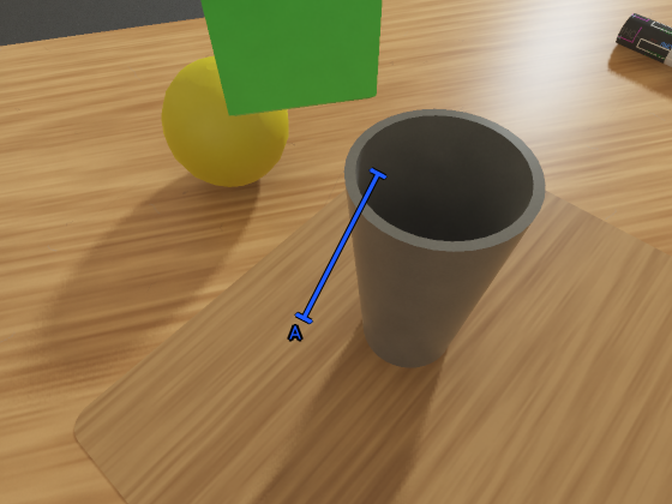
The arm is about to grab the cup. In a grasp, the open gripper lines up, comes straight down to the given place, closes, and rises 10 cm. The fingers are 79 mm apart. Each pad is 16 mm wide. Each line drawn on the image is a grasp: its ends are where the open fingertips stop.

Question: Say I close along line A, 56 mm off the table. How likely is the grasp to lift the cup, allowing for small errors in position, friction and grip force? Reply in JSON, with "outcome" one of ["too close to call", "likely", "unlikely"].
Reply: {"outcome": "unlikely"}
